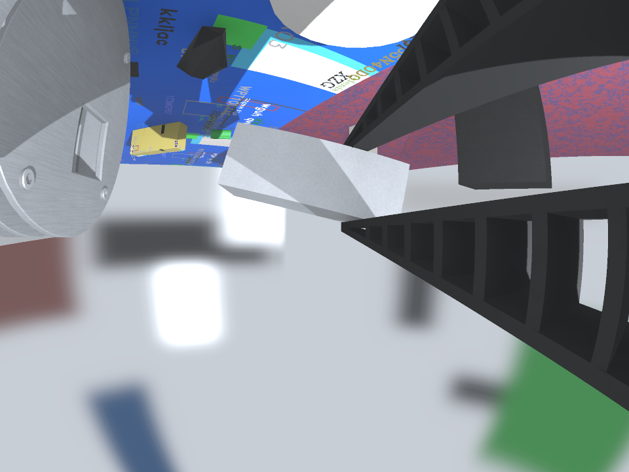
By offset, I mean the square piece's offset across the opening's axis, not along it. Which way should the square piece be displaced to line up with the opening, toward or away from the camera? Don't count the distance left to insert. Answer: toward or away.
toward
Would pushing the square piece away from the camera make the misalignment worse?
Yes
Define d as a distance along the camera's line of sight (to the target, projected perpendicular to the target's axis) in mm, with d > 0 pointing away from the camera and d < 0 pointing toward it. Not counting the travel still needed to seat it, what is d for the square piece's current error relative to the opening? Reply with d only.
5.5
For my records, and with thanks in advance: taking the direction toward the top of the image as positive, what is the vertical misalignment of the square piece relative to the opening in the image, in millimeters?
-9.4 mm
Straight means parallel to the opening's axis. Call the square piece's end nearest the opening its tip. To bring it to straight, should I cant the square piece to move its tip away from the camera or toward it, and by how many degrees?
Tip toward the camera, 21°
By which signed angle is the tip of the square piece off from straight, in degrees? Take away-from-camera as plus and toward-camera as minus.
+21°
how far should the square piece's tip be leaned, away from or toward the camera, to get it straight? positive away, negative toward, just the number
-21°
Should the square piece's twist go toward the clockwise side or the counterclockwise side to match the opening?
counterclockwise
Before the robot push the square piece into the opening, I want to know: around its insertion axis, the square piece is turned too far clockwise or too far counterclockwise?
Too far clockwise
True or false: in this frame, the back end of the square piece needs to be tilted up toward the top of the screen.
True
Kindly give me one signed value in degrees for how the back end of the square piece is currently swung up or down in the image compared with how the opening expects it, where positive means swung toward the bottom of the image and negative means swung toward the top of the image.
+8°
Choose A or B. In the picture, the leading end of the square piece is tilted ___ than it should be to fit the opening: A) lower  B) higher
B
